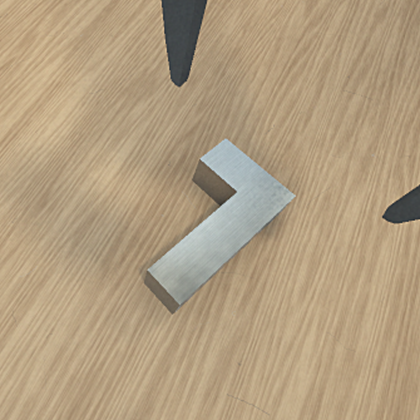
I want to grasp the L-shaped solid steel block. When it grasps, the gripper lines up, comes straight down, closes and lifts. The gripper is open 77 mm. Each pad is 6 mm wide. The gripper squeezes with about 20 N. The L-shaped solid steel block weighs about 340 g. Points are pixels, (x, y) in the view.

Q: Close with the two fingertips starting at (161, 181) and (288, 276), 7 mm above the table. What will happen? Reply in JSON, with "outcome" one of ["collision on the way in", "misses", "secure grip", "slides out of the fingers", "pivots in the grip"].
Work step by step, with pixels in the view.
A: Way in: clear.
The fingers overlap it by 14 mm from their tips.
Width at the pads: 20 mm
Once gripped, the pads press on it about 5° from head-on.
Weight: about 340 g
Center of mass: (221, 222), 5 mm horizontally from the middle of where it's gripped
The pads can hold that.
Answer: {"outcome": "secure grip"}
